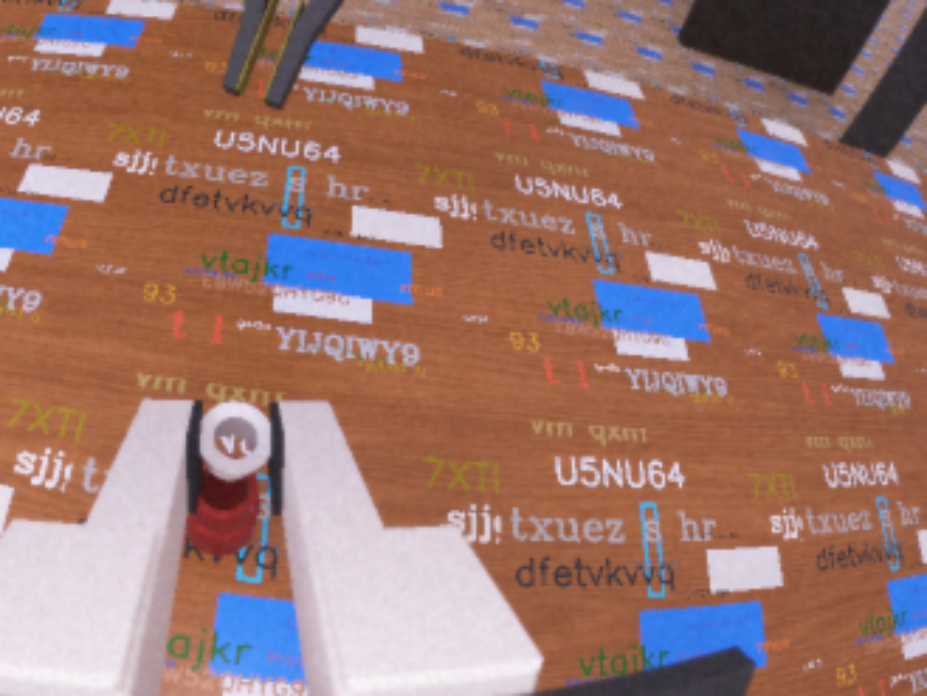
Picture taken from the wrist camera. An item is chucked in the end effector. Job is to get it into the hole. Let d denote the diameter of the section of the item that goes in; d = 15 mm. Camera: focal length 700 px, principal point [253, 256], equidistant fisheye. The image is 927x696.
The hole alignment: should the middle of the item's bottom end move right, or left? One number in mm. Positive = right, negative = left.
-1.0
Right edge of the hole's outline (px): [249, 488]
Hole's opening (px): [223, 485]
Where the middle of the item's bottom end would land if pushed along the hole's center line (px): [227, 481]
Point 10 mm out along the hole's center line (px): [224, 474]
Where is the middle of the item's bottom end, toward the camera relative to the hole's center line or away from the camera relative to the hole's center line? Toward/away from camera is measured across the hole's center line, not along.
Away
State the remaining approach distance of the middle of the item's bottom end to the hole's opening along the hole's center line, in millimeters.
Can't tell exactly from this far: about 18 to 41 mm. A closer look would help.
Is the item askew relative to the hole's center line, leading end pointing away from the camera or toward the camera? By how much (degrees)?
Away, 5 deg
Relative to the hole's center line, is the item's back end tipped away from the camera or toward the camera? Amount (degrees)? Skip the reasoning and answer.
Toward, 5 deg
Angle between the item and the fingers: 38 deg
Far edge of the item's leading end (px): [232, 430]
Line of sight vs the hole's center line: 20 deg
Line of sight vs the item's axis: 18 deg
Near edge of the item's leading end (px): [227, 479]
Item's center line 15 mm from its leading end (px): [235, 438]
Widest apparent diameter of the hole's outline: 51 px
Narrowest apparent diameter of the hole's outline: 47 px
